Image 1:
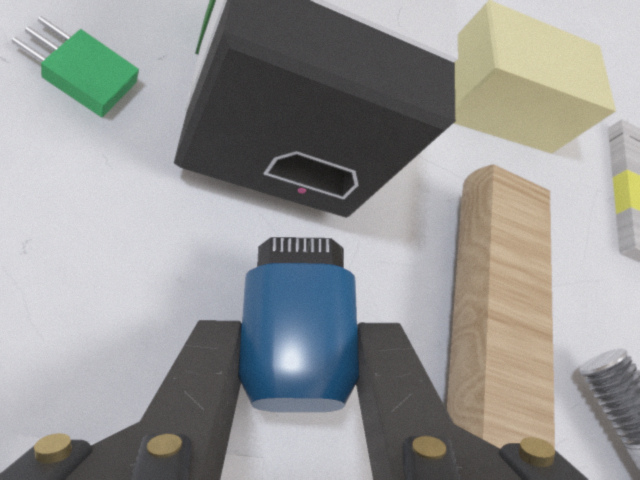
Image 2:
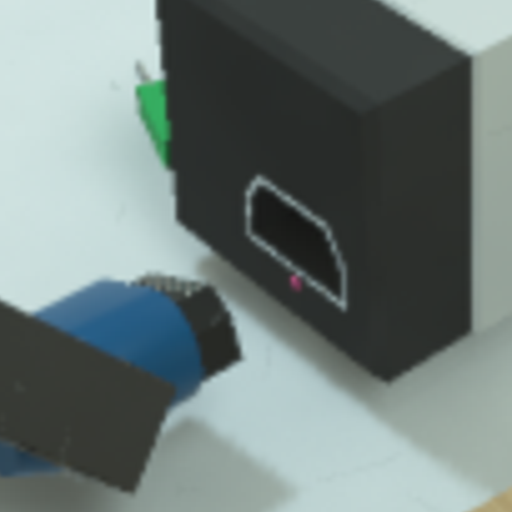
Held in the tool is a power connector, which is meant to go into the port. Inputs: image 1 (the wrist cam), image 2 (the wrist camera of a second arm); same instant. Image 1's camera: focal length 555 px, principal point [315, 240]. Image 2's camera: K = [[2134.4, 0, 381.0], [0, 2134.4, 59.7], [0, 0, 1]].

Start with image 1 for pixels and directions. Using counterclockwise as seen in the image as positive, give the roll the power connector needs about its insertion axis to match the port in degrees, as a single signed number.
-22
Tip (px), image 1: [301, 248]
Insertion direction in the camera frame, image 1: [0.10, -0.89, 0.44]
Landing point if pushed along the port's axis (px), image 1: [309, 181]

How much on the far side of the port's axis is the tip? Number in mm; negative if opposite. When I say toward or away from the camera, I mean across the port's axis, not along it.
3.5

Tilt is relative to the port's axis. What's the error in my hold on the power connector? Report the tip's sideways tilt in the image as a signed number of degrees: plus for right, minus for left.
-5°

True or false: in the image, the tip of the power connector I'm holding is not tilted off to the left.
False
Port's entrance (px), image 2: [294, 236]
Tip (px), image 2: [191, 313]
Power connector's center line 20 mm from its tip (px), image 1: [299, 325]

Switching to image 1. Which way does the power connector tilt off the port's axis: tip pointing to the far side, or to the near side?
Far side

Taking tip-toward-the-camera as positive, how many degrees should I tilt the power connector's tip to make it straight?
4 degrees
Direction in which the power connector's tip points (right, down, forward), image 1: [0.00, -0.87, 0.49]
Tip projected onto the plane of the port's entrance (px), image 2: [295, 255]
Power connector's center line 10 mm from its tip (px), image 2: [137, 341]
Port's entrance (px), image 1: [315, 174]
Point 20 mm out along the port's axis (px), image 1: [306, 245]
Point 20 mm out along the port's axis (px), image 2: [185, 295]

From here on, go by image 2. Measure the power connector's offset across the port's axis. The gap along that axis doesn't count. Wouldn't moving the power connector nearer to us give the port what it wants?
Yes
